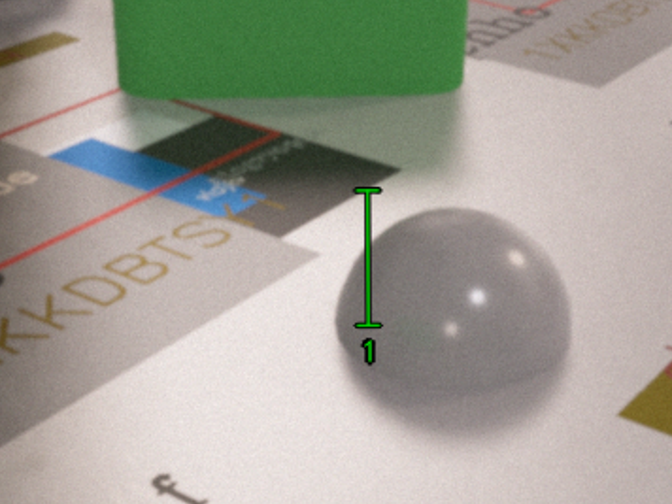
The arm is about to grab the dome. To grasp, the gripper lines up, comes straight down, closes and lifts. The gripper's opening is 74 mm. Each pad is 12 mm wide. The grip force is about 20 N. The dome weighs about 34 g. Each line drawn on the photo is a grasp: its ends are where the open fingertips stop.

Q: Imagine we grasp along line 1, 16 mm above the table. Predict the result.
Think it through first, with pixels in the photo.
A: Open fingertips: (367, 190) and (368, 325)
Way in: clear.
The fingers overlap it by 9 mm from their tips.
They only catch its edge, so the first finger pushes it aside.
Answer: A finger catches its edge, and pushes it aside.
